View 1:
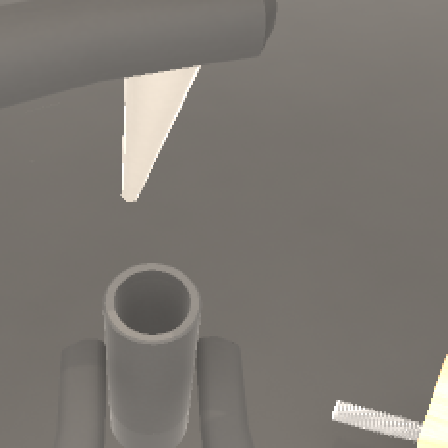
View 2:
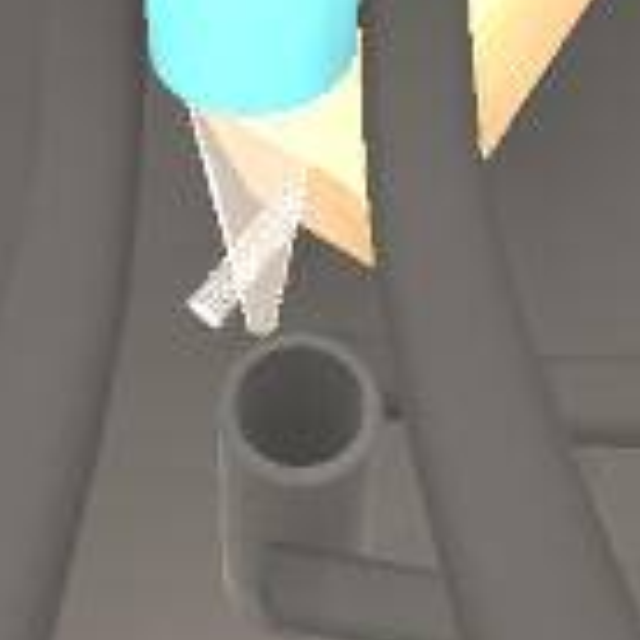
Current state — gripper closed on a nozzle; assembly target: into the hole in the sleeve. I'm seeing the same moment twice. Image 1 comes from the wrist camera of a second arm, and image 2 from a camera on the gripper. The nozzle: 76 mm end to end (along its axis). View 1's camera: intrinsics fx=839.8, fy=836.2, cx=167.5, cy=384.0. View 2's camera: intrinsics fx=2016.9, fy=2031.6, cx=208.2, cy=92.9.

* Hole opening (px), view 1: [152, 301]
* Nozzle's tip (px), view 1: [129, 196]
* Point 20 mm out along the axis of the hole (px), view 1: [154, 220]
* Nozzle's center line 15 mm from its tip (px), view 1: [150, 110]
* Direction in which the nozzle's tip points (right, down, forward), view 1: [-0.21, 0.53, 0.82]
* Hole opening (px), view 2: [299, 405]
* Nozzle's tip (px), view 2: [261, 324]
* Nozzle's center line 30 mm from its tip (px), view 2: [254, 71]
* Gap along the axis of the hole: 21.8 mm
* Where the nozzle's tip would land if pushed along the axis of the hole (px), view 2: [261, 432]
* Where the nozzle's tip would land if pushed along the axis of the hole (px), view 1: [130, 286]
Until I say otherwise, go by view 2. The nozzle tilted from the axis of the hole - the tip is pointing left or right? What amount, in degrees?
Right, 1°
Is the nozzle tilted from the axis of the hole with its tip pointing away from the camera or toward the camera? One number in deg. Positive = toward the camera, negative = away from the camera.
+11
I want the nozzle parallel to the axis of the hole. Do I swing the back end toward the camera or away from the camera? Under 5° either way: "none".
Toward
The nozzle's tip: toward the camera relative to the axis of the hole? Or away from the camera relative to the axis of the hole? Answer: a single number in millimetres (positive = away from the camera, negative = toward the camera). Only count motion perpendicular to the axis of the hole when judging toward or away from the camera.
-2.9
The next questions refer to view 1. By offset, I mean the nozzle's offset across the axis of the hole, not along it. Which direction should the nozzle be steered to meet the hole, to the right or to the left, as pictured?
It should be steered to the right.
